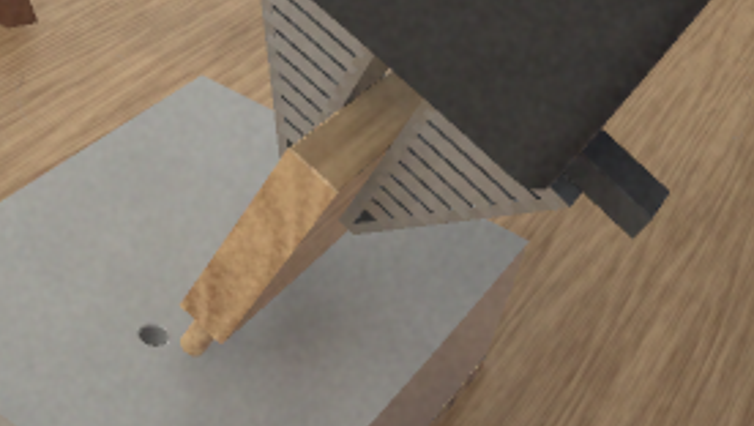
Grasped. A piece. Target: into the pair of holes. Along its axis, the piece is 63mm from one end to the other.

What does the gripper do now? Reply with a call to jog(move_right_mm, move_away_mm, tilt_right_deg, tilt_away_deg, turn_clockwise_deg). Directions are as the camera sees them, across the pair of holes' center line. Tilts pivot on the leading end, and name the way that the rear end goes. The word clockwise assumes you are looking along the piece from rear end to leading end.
jog(-8.1, 3.2, -17, 7, 1)
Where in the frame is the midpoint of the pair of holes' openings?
[206, 292]
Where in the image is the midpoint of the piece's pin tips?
[241, 303]
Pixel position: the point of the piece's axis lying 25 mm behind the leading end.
[292, 236]
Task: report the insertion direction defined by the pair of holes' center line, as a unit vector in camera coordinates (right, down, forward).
[-0.08, 0.79, 0.61]
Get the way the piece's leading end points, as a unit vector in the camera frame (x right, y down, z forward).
[-0.34, 0.62, 0.71]
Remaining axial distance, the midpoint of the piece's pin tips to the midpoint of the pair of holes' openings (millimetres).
1.4 mm
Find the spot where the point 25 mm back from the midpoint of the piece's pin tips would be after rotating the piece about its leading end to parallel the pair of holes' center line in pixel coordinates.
[259, 215]
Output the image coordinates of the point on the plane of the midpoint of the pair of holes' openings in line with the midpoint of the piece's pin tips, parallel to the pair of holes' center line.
[240, 308]
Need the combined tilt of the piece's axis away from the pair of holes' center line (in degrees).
18.9°
